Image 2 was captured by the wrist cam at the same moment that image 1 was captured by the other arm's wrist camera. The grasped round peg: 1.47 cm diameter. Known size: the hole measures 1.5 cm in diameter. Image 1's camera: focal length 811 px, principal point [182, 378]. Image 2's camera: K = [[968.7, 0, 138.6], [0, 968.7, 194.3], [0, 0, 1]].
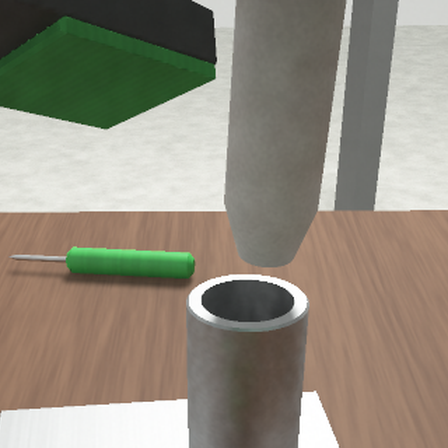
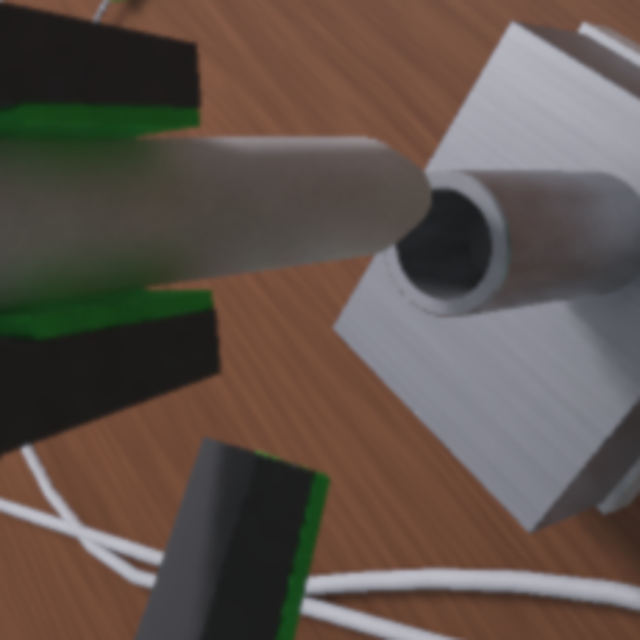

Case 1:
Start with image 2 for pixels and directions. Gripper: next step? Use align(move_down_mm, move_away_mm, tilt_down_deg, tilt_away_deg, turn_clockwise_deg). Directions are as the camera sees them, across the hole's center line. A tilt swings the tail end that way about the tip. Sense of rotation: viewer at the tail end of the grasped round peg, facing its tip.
align(6.8, -2.3, -2, 5, 0)
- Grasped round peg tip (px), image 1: [266, 253]
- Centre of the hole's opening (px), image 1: [247, 299]
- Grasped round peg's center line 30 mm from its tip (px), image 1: [284, 64]
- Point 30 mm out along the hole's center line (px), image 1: [253, 108]
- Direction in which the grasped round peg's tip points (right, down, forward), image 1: [-0.02, 0.79, 0.61]
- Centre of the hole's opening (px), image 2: [441, 243]
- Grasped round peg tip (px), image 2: [400, 194]
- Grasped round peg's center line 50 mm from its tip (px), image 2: [119, 214]
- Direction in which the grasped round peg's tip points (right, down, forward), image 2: [0.73, -0.04, 0.69]
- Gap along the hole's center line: 5.1 mm
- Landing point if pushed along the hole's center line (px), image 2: [423, 193]
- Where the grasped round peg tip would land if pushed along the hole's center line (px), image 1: [264, 281]

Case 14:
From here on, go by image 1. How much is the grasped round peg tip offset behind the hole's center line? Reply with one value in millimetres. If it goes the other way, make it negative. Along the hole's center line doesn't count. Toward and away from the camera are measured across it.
6.7

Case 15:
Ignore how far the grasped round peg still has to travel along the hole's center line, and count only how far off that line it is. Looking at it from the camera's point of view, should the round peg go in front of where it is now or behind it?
front
